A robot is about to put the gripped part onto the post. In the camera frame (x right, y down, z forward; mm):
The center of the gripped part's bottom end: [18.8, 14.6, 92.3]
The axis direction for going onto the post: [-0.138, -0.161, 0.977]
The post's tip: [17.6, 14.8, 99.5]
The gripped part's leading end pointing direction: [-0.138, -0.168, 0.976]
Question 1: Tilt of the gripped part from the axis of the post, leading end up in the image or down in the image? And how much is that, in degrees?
0 deg

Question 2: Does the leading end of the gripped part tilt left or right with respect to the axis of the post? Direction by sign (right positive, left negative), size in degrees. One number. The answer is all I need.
0

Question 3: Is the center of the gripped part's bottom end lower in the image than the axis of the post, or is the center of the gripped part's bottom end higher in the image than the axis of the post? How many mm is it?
1.4 mm higher
